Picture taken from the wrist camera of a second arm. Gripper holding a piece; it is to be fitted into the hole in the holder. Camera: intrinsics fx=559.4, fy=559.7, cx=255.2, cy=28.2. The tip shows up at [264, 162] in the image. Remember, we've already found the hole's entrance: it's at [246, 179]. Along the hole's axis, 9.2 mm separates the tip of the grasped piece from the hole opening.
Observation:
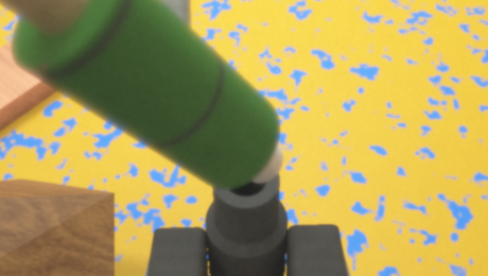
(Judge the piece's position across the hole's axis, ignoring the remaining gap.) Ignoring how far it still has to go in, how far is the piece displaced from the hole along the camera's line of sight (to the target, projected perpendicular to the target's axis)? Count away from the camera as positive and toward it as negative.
-4.8 mm
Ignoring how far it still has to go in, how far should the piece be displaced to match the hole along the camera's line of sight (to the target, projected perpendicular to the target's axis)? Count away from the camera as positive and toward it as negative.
+4.8 mm
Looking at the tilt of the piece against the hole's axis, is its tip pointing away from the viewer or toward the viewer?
Away
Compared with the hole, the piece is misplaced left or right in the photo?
Right
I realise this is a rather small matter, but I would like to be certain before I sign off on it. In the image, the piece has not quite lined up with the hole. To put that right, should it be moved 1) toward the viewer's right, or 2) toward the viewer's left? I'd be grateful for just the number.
2
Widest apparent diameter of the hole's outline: 42 px
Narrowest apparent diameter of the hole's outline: 34 px
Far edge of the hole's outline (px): [246, 162]
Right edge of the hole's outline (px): [267, 179]
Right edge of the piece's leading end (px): [284, 157]
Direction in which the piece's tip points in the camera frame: [0.49, 0.53, 0.69]
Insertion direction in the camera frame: [0.00, 0.81, 0.59]
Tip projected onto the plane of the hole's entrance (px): [264, 206]
